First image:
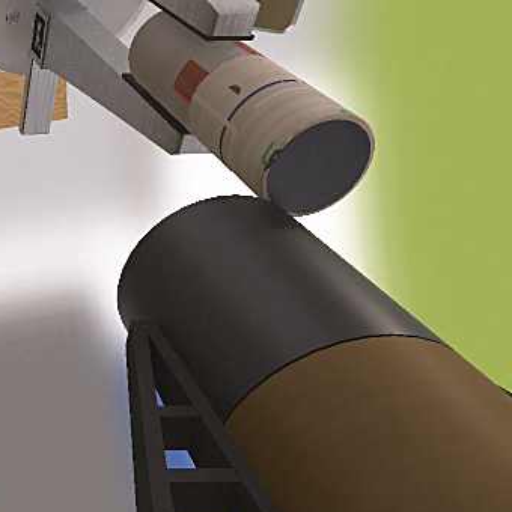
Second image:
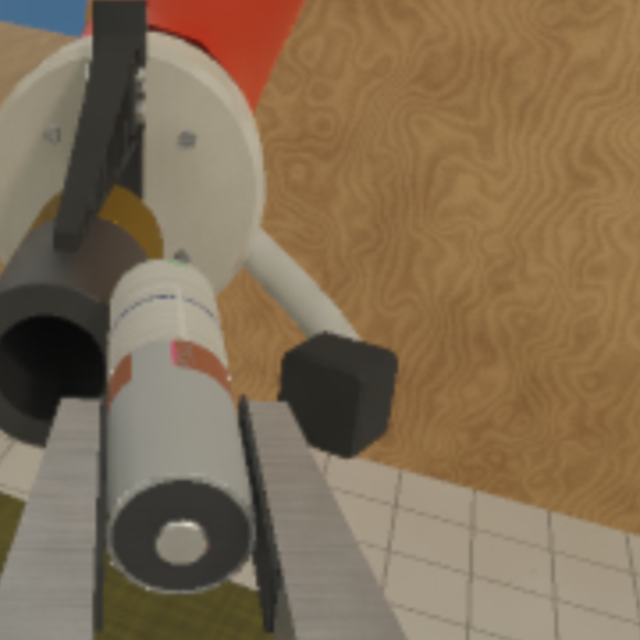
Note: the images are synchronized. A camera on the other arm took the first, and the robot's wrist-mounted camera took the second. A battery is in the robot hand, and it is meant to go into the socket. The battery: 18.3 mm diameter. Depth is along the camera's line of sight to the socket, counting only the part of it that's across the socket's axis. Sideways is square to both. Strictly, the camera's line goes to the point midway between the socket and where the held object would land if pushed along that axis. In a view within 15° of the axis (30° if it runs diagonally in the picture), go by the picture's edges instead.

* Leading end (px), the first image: [318, 168]
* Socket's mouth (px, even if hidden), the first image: [209, 281]
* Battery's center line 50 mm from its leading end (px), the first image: [193, 69]
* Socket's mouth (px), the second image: [49, 369]
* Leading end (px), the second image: [162, 308]
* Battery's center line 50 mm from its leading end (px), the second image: [175, 468]
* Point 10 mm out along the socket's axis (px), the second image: [40, 392]
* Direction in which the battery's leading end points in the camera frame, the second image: [0.01, -0.55, 0.84]
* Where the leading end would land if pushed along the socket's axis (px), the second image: [163, 305]
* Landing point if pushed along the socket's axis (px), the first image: [322, 171]
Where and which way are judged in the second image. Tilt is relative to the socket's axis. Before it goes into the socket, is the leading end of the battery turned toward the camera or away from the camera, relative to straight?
toward
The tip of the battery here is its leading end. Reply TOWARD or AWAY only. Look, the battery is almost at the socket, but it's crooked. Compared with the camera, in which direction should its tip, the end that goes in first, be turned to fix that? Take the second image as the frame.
AWAY
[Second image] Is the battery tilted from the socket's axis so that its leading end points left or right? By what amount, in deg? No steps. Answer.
Left, 6°
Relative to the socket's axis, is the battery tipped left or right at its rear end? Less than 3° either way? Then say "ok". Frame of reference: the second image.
Right
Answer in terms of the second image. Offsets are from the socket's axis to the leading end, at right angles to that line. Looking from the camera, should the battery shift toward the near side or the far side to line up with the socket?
Far side
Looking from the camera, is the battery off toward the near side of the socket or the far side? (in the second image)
Near side
